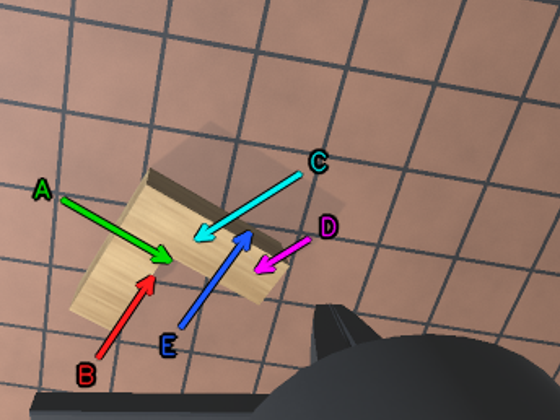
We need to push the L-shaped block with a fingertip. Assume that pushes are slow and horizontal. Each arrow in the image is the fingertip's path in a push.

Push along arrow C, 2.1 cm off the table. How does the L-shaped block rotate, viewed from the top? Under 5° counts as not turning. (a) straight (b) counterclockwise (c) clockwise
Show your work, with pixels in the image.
The push goes from (299, 174) to (197, 238).
In the image, it goes mostly left.
The center of mass is at (170, 249). Projected to the push's height, it's at (169, 255).
The push's line passes through the center of mass.
Pushing left, through the center of mass, slides it with almost no turn.
Answer: a
